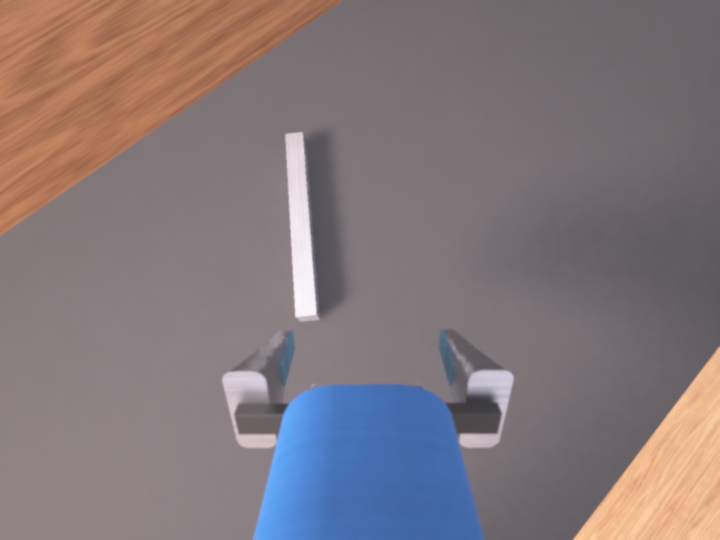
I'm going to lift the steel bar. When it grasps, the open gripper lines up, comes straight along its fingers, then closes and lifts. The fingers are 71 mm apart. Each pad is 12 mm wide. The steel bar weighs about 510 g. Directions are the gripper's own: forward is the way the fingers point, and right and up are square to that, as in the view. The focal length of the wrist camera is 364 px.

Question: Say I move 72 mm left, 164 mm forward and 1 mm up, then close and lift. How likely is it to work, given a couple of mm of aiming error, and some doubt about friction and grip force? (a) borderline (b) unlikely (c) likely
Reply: c
